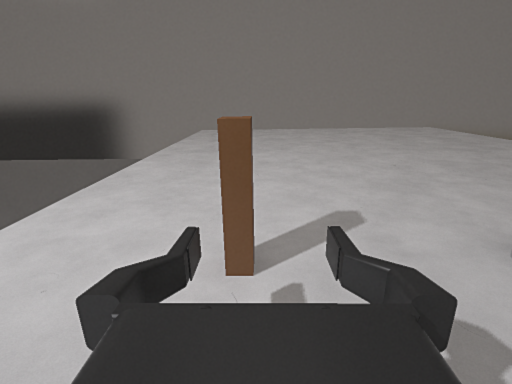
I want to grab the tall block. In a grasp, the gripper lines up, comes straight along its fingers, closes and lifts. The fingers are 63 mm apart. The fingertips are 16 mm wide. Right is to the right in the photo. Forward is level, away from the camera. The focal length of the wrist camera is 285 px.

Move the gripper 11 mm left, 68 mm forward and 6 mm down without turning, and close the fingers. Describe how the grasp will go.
It's held firmly, and lifts cleanly.
